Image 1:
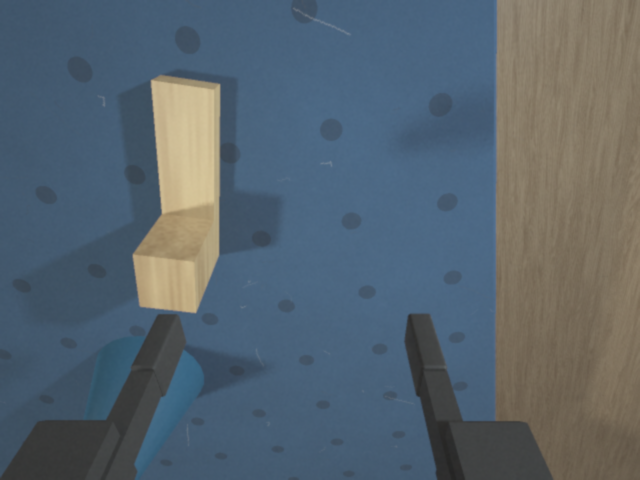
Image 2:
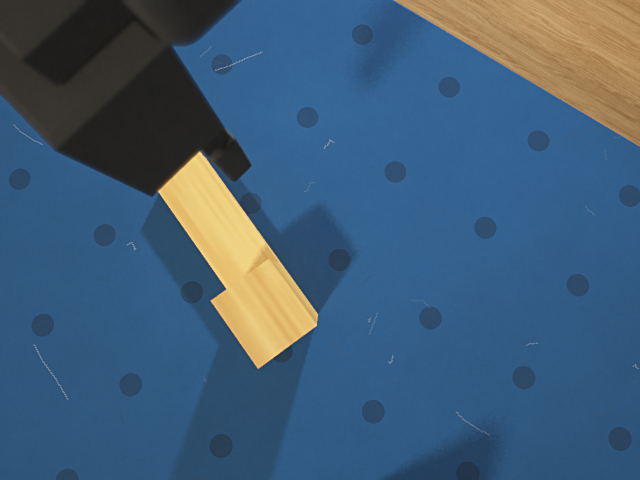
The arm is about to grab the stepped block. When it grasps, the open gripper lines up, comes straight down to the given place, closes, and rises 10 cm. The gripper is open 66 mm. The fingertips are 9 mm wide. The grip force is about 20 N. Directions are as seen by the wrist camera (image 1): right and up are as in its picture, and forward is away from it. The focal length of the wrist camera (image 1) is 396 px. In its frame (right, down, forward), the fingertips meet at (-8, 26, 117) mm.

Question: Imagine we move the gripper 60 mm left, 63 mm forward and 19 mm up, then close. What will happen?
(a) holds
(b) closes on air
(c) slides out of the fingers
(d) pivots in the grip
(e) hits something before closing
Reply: a

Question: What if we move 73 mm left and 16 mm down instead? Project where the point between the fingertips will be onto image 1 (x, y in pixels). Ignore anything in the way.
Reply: (49, 383)

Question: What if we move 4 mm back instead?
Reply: (293, 331)

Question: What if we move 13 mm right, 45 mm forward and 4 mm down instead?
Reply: (332, 314)

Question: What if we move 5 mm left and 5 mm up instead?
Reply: (278, 312)

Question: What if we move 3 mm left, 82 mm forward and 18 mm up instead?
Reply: (298, 257)

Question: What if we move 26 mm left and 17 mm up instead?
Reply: (206, 272)

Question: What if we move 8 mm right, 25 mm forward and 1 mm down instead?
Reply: (320, 314)
